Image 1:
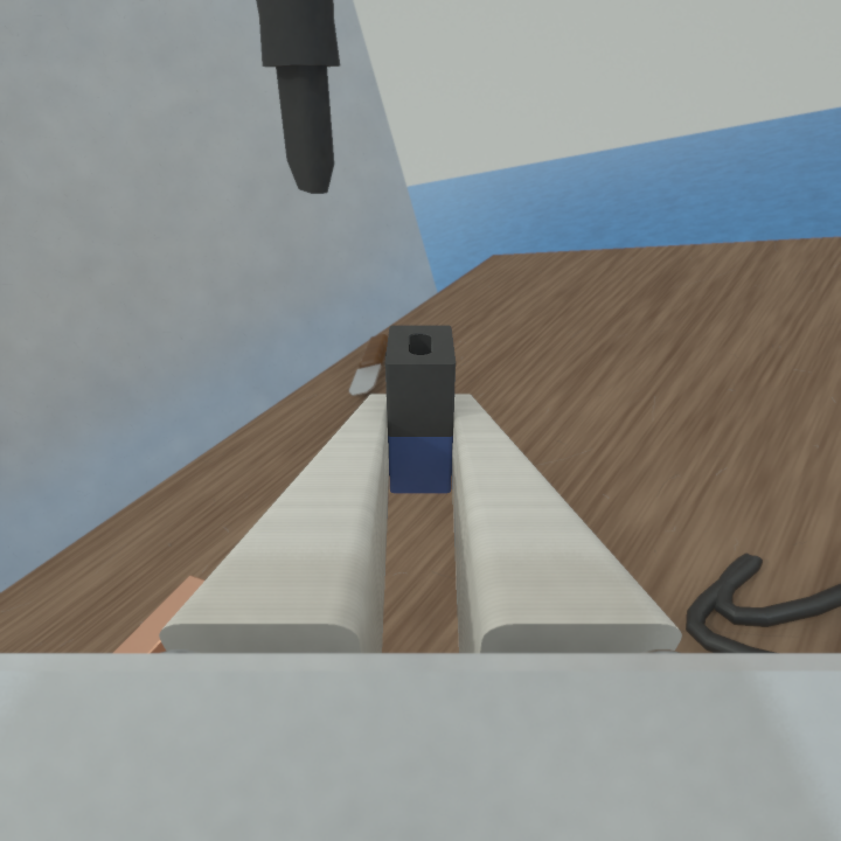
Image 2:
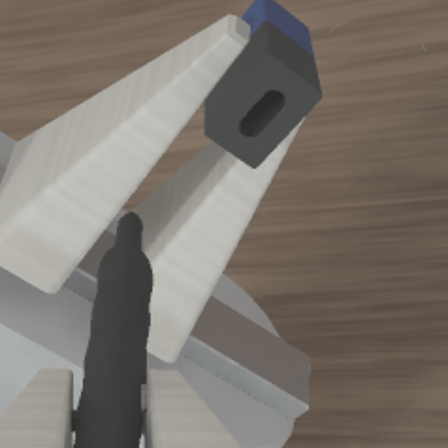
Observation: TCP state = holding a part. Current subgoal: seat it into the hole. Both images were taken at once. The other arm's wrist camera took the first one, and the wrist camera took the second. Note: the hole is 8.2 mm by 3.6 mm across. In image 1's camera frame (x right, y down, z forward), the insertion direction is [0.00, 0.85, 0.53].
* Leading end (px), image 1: [312, 190]
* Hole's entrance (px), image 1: [420, 343]
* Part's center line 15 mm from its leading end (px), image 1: [296, 24]
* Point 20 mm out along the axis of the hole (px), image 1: [420, 208]
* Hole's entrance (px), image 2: [262, 114]
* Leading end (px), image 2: [131, 228]
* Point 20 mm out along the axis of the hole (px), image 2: [268, 185]
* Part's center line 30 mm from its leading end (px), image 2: [113, 383]
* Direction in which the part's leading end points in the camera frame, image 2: [0.09, -0.70, 0.71]
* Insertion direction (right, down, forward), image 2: [0.09, -0.70, 0.71]
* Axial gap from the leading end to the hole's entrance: 24.5 mm
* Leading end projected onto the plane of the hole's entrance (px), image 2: [141, 138]
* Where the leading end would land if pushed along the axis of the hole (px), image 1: [331, 384]
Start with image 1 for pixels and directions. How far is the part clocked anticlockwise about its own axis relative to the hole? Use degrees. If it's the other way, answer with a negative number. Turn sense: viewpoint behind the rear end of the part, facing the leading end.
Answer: +34
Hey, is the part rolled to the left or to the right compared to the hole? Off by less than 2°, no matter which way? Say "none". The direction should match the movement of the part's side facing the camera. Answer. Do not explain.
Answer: Right
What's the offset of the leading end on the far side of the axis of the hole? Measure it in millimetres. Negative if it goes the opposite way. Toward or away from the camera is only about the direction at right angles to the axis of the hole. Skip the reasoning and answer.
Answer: -12.6
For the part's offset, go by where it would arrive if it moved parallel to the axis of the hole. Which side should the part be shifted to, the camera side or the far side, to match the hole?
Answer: The far side, 12.6 mm.
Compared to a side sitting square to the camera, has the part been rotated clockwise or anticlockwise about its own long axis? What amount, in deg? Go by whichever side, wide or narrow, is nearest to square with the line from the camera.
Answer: Anticlockwise, 24°
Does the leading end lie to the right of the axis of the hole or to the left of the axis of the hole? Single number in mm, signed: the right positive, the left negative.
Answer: -13.1
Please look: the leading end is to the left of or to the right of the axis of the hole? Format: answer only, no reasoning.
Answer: Left
